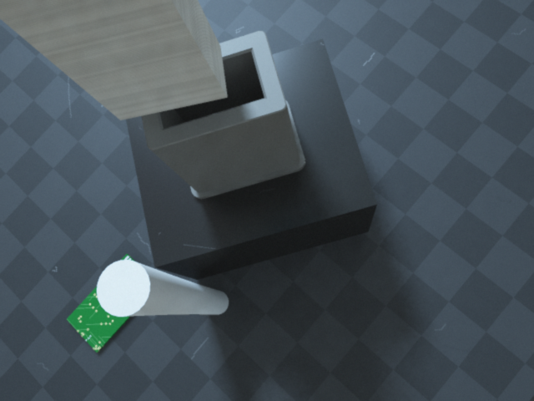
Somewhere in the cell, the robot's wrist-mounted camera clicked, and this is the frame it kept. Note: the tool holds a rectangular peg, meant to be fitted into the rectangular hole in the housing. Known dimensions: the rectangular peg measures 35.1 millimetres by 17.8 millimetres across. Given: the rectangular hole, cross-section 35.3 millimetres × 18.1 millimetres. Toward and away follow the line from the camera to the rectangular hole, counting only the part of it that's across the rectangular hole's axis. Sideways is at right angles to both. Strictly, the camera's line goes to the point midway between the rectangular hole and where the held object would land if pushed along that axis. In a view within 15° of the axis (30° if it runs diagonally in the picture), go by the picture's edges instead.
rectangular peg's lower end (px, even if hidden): (171, 85)
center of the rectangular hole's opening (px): (207, 88)
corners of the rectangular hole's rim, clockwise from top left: (152, 80), (250, 50), (264, 97), (162, 128)
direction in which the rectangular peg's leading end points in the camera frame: [0.17, 0.23, 0.96]
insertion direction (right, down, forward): [0.14, 0.24, 0.96]
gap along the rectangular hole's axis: 9.2 mm
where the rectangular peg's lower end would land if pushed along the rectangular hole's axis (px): (180, 97)

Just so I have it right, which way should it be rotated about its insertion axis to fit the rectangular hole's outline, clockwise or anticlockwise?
Anticlockwise

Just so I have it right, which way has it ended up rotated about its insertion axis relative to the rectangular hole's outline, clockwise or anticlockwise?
Clockwise

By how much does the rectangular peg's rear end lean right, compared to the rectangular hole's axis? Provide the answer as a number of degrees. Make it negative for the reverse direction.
-1.6

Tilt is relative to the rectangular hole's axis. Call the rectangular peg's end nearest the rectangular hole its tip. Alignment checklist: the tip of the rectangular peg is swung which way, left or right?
right
